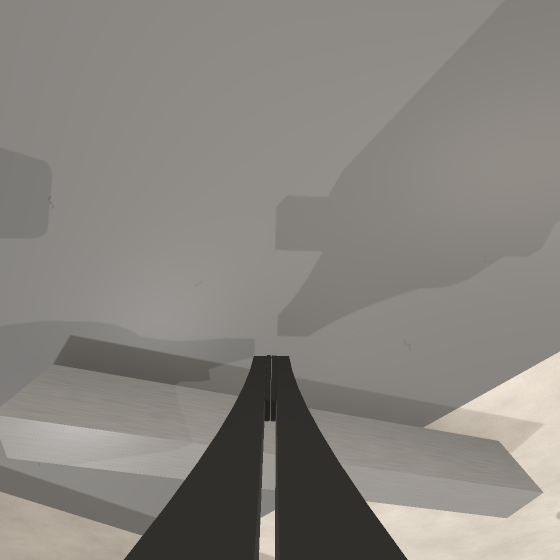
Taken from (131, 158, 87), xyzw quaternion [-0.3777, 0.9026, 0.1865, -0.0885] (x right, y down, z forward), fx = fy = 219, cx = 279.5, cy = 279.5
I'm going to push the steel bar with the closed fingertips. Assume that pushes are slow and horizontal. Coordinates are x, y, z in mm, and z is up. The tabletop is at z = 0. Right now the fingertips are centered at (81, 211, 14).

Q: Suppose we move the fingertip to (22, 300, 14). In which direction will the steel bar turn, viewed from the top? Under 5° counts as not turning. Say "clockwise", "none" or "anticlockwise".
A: anticlockwise
